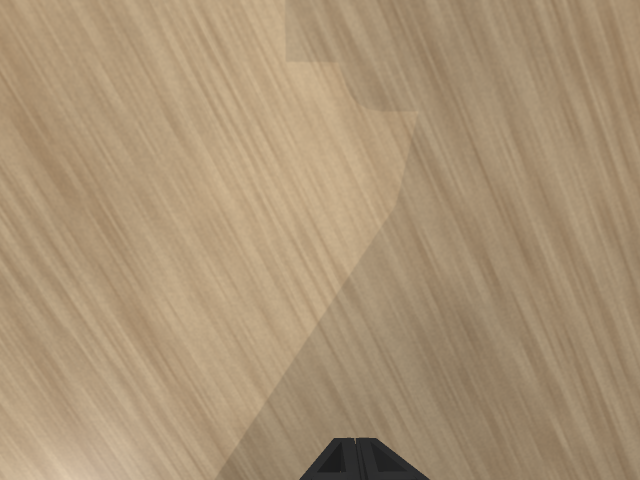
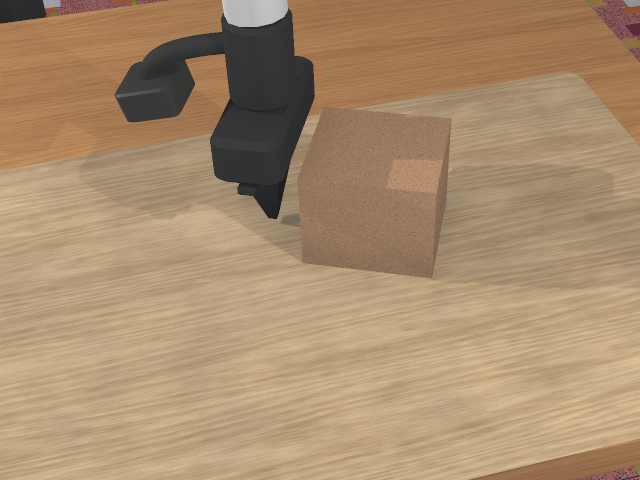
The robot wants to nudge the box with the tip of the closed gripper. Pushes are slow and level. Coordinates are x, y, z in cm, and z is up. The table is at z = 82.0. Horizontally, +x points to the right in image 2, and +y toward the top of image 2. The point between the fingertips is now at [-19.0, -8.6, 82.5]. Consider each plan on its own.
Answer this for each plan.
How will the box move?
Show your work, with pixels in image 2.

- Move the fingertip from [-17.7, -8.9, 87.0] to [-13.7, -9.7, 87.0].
Center of mass: [376, 190]
Path: [288, 168] to [344, 174]
Looking along the push, its line passes 0.1 cm right of the center of mass.
That leaves almost no lever to turn it.
Answer: It slides along with almost no turn.

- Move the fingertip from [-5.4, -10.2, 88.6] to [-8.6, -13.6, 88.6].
Center of mass: [376, 190]
Path: [467, 156] to [423, 189]
Looking along the push, its line passes 4.5 cm left of the center of mass.
Pushing on the left turns it clockwise.
Answer: It slides, and turns clockwise by about 15° (seen from above).
